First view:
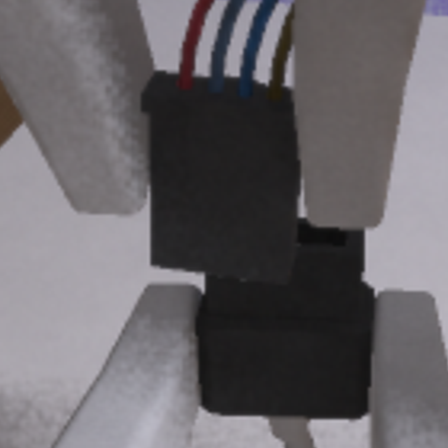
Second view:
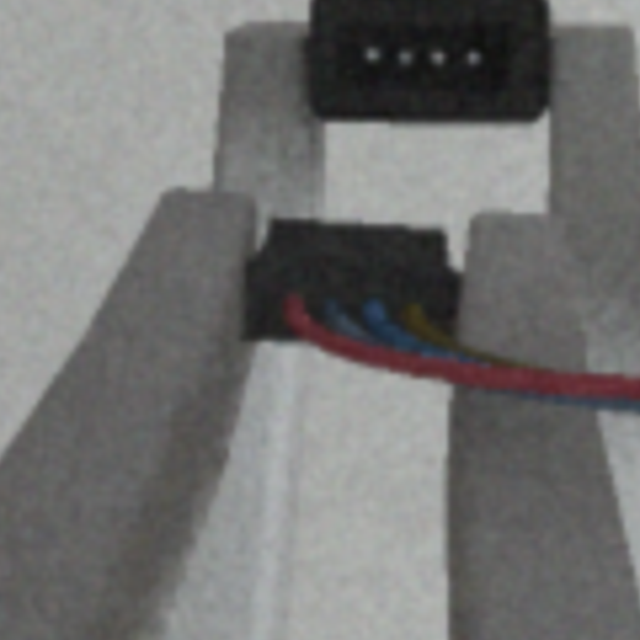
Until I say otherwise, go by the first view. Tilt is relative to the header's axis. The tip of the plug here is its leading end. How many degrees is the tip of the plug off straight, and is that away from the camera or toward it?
6°, away from the camera

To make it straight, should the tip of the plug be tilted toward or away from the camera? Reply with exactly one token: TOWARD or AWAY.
TOWARD

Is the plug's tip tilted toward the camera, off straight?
No.

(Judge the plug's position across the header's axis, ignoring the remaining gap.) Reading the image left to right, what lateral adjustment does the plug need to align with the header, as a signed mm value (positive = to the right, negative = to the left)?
+7 mm

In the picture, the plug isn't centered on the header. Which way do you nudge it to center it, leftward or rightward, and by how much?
Rightward, 7 mm

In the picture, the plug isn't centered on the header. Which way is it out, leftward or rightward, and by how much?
Leftward, 7 mm

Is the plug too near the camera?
Yes

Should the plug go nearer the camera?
No

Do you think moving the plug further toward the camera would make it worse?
Yes

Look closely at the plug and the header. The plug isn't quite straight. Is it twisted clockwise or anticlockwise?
clockwise

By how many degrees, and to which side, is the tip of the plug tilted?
4° to the left

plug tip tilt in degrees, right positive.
-4
